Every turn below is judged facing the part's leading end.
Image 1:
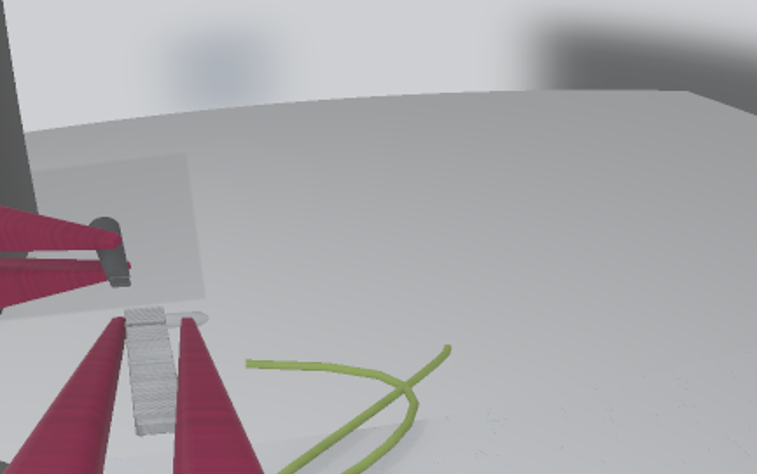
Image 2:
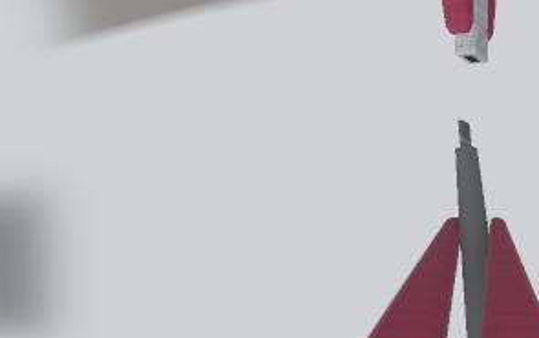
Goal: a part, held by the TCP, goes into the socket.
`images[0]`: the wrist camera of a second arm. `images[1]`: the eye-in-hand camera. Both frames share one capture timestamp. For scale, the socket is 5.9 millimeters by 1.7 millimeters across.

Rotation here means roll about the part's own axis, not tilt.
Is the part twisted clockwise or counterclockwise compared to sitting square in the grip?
clockwise
